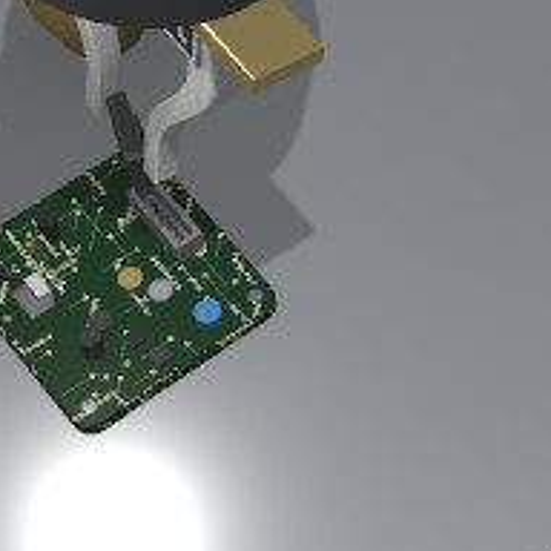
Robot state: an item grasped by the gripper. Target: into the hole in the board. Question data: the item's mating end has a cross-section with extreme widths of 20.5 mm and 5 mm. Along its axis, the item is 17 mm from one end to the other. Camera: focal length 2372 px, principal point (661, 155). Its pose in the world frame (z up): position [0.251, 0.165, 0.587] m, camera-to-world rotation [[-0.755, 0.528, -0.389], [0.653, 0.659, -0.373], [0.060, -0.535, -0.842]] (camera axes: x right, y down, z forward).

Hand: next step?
Turn the item 18.5° counterclockwise, as seen from its back end. Move the item 4.9 mm right. Then guide it straight in.
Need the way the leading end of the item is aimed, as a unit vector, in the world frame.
[0.00, 0.00, -1.00]
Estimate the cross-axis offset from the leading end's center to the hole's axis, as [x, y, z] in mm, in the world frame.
[-4.4, 2.4, 0.0]
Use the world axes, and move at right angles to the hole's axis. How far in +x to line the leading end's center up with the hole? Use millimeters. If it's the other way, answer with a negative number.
-4.4
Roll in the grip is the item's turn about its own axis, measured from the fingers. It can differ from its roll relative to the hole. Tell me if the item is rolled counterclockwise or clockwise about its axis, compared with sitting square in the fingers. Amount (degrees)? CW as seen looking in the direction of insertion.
18.5° clockwise
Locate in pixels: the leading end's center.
(133, 160)
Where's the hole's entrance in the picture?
(164, 212)
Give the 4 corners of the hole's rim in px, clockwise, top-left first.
(135, 192), (151, 182), (194, 232), (178, 242)
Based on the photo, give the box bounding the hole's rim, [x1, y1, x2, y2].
[135, 182, 194, 242]
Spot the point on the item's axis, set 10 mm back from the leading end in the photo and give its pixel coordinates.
(128, 139)
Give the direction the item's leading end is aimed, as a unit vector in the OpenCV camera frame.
[-0.06, 0.54, 0.84]
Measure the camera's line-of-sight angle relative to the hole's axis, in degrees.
31.9
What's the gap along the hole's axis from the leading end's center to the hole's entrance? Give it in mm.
28.6 mm
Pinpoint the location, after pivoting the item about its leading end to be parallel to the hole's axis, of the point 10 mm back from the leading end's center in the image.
(128, 139)
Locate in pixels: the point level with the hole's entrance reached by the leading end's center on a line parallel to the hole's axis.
(146, 214)
